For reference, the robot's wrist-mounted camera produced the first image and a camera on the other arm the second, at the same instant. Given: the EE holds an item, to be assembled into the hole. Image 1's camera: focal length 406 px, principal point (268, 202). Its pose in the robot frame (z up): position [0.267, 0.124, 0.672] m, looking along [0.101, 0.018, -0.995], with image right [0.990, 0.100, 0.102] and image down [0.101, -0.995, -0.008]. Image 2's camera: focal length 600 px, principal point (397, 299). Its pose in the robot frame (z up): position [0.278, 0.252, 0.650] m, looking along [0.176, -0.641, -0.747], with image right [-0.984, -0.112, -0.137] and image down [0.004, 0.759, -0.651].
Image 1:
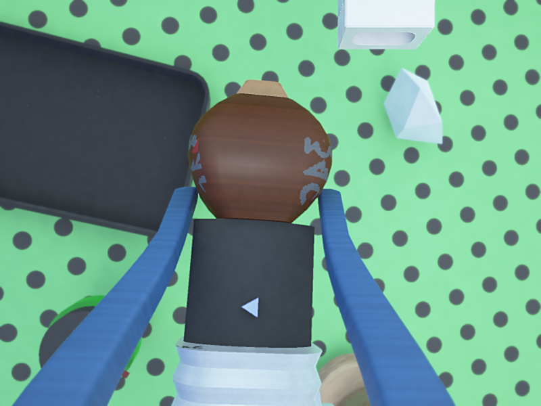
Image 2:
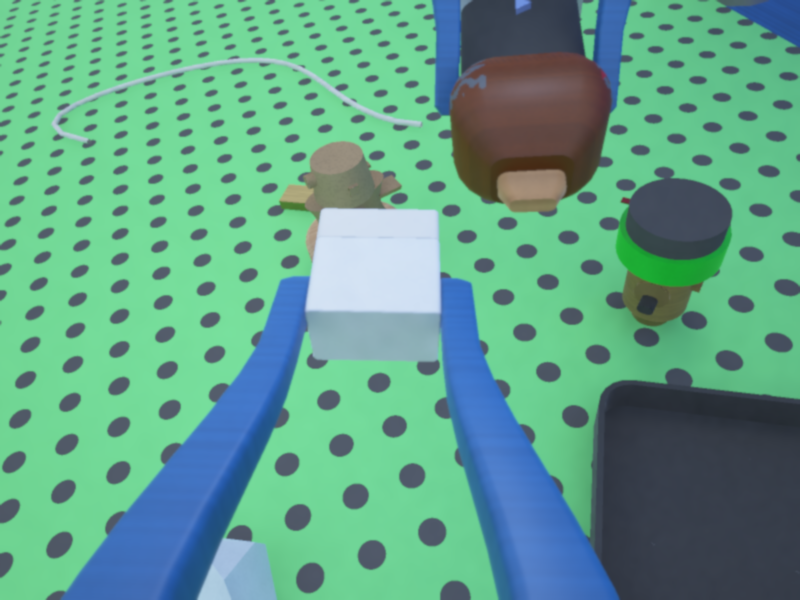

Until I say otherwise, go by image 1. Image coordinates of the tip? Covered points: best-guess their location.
(263, 84)

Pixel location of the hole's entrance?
(382, 39)

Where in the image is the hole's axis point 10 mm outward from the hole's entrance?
(382, 78)

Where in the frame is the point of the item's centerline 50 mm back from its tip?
(251, 280)

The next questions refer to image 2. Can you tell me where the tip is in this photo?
(532, 205)

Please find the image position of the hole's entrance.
(380, 235)

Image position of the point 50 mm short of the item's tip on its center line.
(521, 44)

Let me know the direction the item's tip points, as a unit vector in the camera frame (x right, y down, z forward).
[-0.06, 0.86, -0.50]

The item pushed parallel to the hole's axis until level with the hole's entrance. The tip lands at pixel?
(539, 244)

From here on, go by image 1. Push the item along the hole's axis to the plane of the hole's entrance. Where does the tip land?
(263, 41)

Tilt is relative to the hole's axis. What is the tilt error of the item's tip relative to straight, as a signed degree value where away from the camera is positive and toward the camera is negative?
+10.2°

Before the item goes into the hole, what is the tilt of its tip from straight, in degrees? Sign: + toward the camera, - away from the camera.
-10.2°

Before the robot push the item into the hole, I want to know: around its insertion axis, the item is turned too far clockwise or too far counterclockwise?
Too far clockwise

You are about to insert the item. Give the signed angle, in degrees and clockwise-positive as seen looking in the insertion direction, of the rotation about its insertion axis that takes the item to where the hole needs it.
-7.2°

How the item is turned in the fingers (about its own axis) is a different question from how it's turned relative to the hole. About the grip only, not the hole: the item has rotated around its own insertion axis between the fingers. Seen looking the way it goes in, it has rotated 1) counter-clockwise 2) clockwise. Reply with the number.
2

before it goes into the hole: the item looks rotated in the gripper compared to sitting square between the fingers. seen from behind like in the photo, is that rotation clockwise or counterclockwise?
clockwise
